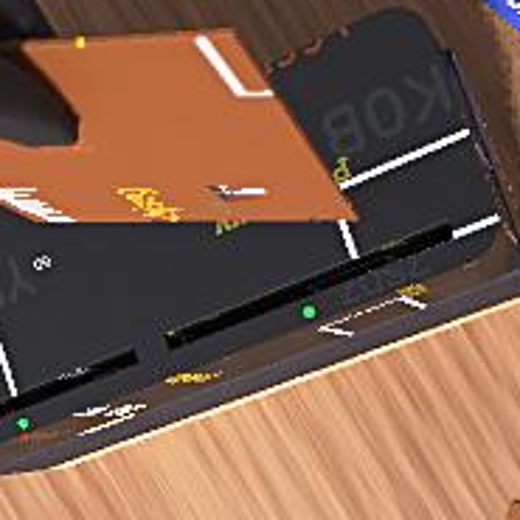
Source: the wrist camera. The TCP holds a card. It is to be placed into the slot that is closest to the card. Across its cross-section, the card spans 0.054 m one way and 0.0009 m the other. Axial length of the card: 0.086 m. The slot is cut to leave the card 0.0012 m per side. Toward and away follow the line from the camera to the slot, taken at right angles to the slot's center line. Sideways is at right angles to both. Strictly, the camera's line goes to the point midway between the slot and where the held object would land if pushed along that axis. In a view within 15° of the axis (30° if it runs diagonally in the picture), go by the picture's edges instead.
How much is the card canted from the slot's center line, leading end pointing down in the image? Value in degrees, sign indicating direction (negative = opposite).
+5
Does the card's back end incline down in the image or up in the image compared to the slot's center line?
up
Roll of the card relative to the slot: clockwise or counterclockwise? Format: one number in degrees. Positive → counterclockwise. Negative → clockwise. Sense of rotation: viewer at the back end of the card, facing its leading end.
-22
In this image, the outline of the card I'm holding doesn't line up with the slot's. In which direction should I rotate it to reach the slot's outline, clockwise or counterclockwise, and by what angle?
Counterclockwise, 22°.
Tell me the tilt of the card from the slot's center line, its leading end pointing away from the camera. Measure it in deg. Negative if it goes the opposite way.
+2
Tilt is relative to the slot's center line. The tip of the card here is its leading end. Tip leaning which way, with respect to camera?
Away from the camera.
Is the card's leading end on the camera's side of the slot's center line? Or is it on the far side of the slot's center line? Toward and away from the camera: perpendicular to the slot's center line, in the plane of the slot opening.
far side
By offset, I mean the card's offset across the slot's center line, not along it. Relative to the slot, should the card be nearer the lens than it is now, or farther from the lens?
Nearer
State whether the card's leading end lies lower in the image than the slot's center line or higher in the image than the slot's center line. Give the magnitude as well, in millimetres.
5.0 mm higher
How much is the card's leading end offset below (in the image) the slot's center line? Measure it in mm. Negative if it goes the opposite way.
-5.0
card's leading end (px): (189, 218)
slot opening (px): (301, 289)
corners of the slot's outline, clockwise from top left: (163, 335), (448, 220), (454, 237), (169, 350)
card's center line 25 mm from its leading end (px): (144, 185)
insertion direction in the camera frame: [0.44, -0.05, 0.90]
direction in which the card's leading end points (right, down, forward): [0.37, 0.01, 0.93]
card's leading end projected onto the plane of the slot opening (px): (249, 241)
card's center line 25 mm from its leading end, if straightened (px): (133, 196)
